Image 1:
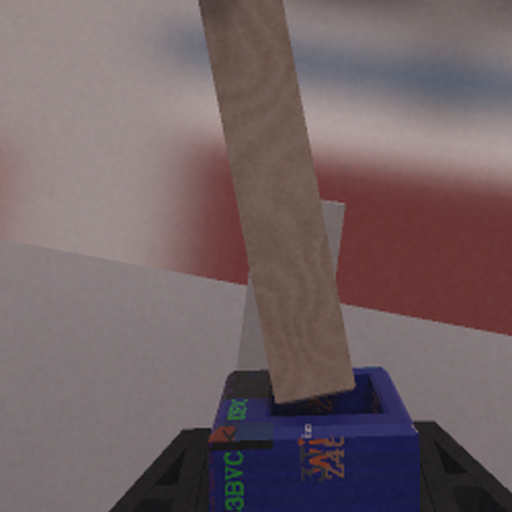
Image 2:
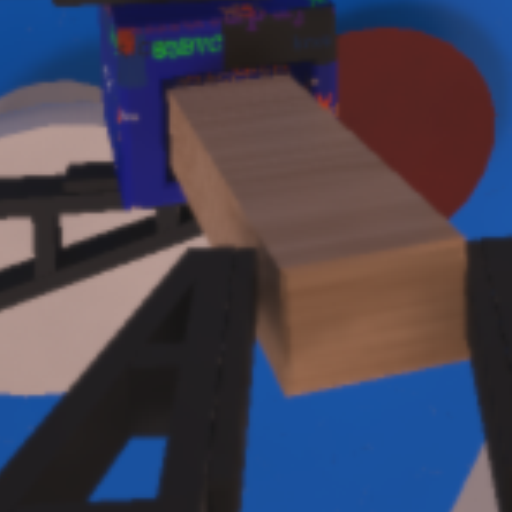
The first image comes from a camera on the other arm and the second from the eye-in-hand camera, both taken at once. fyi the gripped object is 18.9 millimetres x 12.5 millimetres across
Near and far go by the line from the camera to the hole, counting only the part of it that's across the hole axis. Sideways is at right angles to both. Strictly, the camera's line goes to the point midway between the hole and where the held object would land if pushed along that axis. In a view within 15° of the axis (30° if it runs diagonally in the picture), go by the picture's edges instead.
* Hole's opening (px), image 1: (324, 391)
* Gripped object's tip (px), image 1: (314, 382)
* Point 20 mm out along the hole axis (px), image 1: (322, 272)
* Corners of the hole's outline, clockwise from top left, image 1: (273, 373), (368, 370), (385, 412), (270, 415)
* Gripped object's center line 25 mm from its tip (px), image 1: (286, 233)
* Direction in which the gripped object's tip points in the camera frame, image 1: [0.19, 0.98, 0.02]
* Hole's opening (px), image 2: (241, 123)
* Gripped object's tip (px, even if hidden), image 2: (230, 120)
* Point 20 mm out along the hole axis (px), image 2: (266, 179)
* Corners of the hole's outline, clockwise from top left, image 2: (163, 80), (313, 62), (315, 163), (166, 184)
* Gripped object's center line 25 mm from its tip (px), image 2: (262, 163)
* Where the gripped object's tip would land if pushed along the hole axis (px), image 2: (228, 115)
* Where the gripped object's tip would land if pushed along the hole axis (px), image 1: (314, 395)
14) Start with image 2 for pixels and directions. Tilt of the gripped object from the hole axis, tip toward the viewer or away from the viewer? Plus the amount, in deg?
9 degrees away
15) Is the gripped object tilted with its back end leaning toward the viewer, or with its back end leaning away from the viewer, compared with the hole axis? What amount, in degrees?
9 degrees toward
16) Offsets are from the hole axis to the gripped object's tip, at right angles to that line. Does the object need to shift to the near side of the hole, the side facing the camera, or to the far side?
far
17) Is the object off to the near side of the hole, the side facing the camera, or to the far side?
near
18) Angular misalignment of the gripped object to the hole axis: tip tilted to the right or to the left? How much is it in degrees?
4 degrees left
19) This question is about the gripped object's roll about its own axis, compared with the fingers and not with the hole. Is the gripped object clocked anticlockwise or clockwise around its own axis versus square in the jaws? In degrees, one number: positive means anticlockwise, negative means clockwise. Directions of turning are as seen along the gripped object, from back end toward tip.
3
